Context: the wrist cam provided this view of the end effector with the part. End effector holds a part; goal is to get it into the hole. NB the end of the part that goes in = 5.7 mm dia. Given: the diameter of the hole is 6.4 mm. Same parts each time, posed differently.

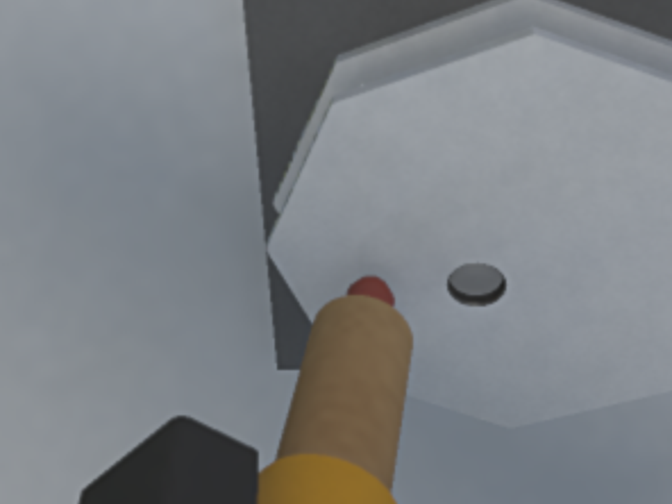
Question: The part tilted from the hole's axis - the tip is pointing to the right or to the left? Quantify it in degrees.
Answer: 6° right
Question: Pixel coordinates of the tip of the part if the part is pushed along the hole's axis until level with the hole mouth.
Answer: [372, 281]
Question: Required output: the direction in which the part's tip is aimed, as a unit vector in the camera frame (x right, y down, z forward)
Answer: [0.21, -0.39, 0.90]
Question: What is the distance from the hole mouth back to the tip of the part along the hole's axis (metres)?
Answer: 0.001

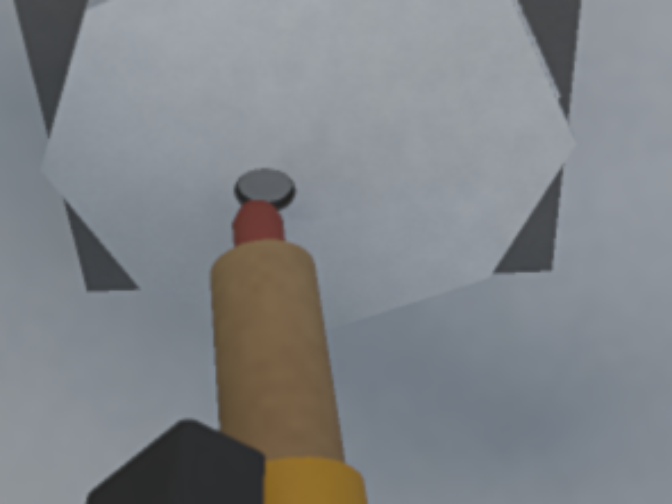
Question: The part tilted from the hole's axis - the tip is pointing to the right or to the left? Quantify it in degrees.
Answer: 6° left
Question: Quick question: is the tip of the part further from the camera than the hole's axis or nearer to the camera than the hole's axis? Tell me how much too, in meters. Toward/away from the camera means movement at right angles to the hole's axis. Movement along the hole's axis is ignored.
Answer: 0.001 m further
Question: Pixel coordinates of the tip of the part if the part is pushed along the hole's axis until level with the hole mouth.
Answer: [256, 198]
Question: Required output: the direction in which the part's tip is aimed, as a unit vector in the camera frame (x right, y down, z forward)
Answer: [-0.11, -0.64, 0.76]
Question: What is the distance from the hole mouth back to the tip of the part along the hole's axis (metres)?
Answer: 0.002

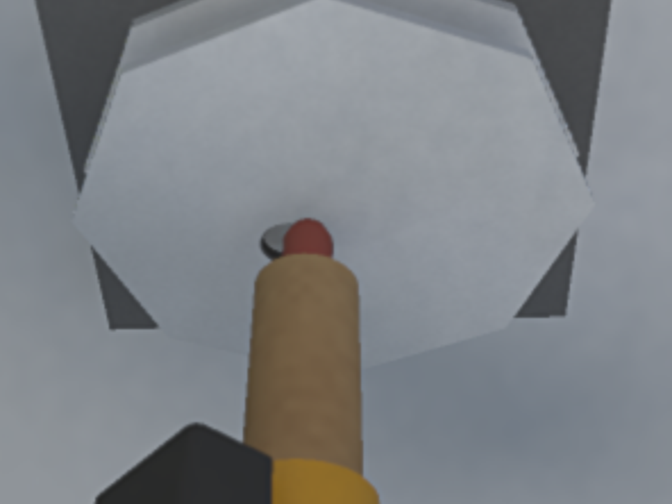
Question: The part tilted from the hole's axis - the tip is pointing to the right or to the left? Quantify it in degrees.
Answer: 2° right
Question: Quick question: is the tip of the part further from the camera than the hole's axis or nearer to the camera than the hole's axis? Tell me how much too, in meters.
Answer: 0.003 m nearer
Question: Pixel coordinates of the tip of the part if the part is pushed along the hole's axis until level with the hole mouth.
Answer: [308, 228]
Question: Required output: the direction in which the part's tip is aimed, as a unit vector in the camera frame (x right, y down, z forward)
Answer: [0.04, -0.59, 0.81]
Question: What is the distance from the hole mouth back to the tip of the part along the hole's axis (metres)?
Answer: 0.000

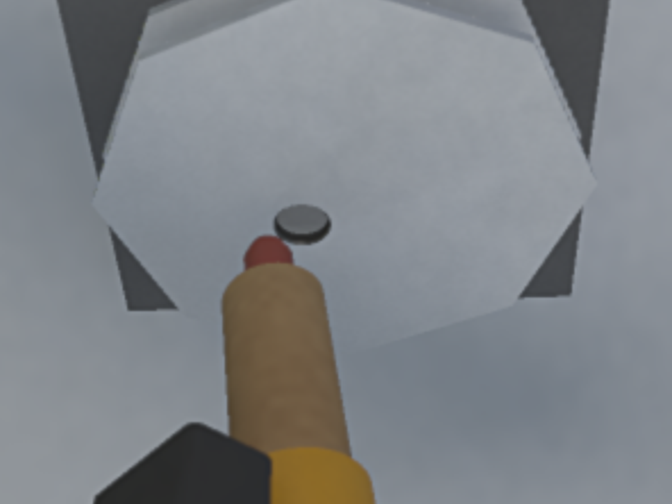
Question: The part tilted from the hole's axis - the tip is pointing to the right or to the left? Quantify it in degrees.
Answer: 6° left
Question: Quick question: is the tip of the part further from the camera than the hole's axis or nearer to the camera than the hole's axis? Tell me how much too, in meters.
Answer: 0.001 m nearer
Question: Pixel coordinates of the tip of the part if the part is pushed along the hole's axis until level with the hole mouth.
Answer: [267, 219]
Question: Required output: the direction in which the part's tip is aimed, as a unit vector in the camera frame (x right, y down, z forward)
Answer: [-0.10, -0.50, 0.86]
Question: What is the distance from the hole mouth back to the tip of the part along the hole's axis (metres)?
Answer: 0.004

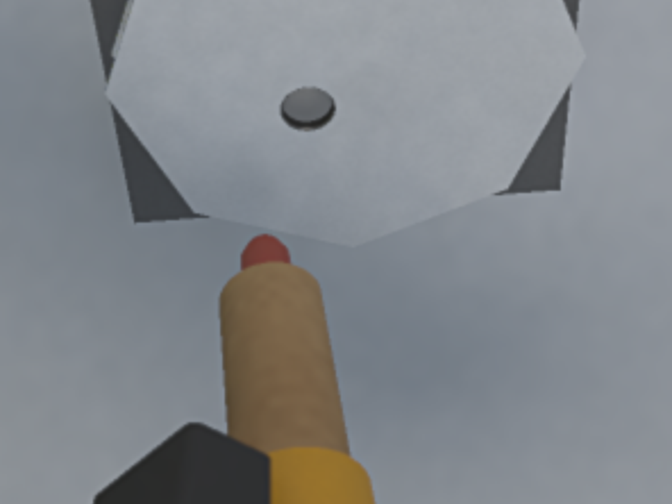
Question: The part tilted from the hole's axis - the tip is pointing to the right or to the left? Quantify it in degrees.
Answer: 4° left
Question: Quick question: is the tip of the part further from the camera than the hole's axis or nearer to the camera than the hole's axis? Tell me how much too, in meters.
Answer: 0.007 m further
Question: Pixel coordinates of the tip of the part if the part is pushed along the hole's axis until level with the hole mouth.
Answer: [261, 156]
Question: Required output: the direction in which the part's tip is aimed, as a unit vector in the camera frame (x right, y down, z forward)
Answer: [-0.11, -0.50, 0.86]
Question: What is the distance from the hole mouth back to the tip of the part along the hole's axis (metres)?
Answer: 0.016

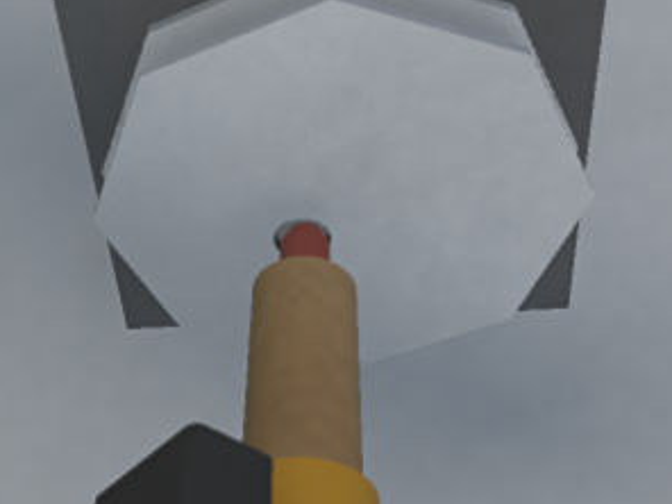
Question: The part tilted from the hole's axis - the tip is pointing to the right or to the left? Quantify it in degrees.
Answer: 2° right
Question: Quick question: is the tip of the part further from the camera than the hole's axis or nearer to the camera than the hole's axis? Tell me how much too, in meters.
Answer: 0.005 m nearer
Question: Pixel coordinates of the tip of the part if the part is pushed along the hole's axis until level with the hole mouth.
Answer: [304, 210]
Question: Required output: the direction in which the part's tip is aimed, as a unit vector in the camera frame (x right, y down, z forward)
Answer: [0.03, -0.57, 0.82]
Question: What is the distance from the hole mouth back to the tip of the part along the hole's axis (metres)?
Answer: 0.004

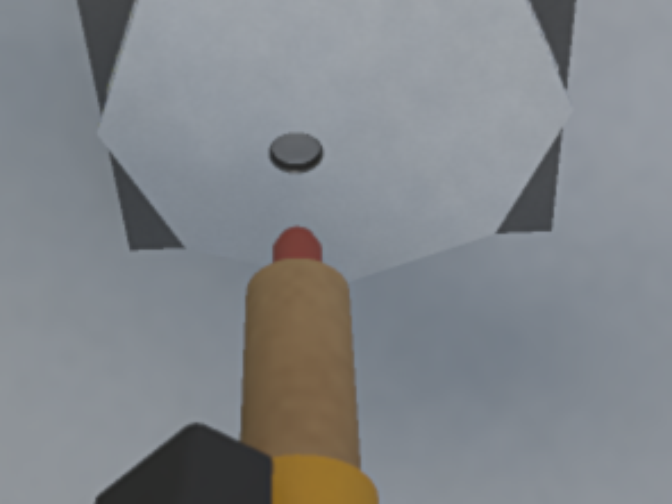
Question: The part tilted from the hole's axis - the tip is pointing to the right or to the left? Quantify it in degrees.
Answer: 0°
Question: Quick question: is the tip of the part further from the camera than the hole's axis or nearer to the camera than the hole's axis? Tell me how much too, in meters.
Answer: 0.000 m
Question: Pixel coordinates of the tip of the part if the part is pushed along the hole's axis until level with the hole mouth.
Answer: [296, 153]
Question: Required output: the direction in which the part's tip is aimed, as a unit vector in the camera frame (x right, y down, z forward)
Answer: [0.00, -0.55, 0.84]
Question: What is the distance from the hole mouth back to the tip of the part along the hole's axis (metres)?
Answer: 0.015

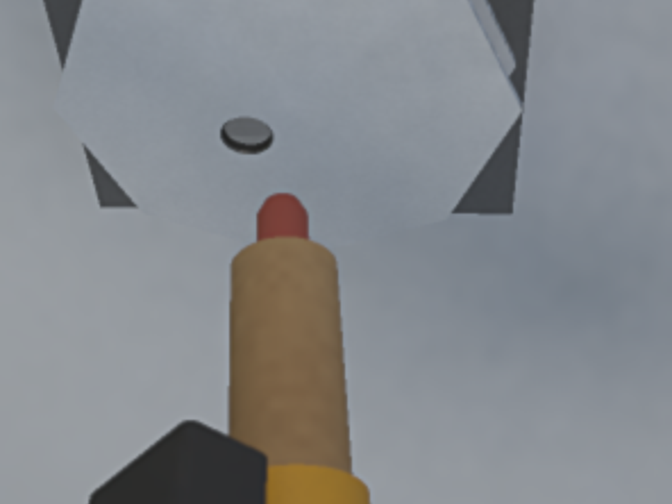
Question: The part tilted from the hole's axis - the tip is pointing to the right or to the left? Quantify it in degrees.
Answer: 6° left
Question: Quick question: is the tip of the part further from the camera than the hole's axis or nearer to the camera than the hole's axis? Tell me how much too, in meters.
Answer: 0.008 m nearer
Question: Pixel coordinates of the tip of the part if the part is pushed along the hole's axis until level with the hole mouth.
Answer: [293, 96]
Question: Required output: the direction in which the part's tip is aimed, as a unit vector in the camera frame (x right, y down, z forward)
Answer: [-0.03, -0.68, 0.73]
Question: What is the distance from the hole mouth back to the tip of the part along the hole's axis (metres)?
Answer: 0.017
